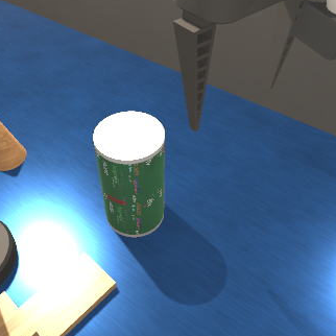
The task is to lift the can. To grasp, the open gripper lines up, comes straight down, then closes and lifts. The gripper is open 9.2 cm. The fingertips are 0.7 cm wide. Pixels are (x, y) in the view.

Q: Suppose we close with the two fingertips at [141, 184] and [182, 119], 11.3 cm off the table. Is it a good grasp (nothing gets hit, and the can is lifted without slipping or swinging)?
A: No
